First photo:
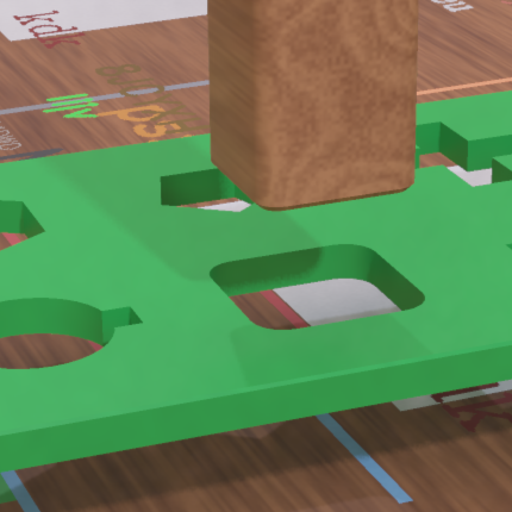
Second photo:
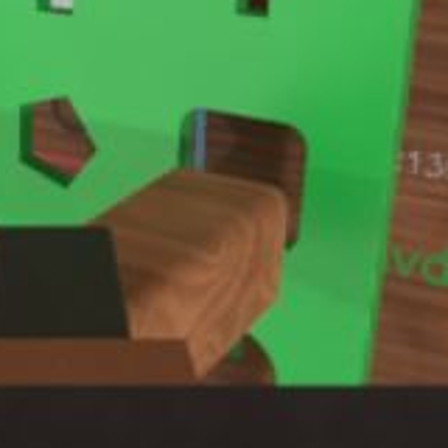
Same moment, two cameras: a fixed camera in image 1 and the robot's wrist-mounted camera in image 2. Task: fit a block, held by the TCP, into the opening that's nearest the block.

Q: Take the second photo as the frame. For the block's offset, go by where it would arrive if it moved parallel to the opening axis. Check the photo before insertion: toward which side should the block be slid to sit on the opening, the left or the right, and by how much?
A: The left, 5.2 mm

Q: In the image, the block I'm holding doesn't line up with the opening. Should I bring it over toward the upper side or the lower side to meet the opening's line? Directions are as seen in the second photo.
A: upper

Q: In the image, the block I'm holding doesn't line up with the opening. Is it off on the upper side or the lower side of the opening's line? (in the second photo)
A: lower
